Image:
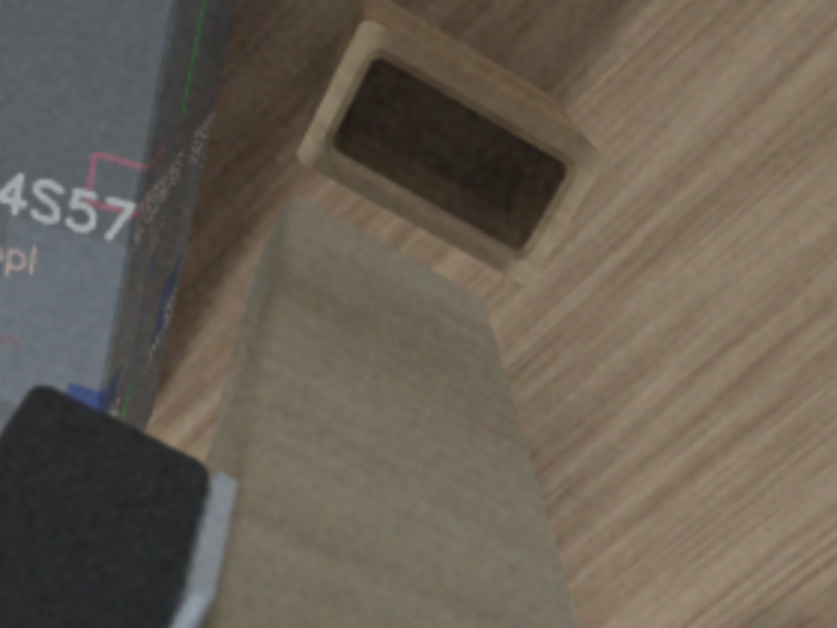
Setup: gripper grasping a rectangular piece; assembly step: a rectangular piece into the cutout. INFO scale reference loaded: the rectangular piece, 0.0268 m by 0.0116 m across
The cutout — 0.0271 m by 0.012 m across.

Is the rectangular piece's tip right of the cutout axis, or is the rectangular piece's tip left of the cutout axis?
left
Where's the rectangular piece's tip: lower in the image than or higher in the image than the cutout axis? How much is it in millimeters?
lower, 14.1 mm
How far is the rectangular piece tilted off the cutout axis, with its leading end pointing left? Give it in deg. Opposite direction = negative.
+1
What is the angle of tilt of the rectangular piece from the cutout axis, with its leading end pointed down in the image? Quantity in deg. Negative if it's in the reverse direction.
-1
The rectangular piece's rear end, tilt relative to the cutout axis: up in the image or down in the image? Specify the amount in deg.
down, 1 degree
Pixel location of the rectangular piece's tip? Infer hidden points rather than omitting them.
(369, 288)
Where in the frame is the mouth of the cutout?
(450, 158)
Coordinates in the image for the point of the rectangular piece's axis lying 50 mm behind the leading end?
(374, 443)
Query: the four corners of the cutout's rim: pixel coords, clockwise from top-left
(374, 54), (572, 168), (521, 255), (328, 148)
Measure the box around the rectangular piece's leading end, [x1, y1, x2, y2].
[255, 197, 481, 374]
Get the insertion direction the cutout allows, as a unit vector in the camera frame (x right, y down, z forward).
[-0.01, -0.46, 0.89]
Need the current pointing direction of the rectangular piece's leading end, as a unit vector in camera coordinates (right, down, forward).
[-0.03, -0.47, 0.88]
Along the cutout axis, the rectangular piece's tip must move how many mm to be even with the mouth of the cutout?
Unclear when looking along the axis: probably 3 to 21 mm. A side view would help.
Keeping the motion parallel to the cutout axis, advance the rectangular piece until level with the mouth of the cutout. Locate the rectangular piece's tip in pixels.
(369, 274)
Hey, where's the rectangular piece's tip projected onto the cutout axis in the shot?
(453, 168)
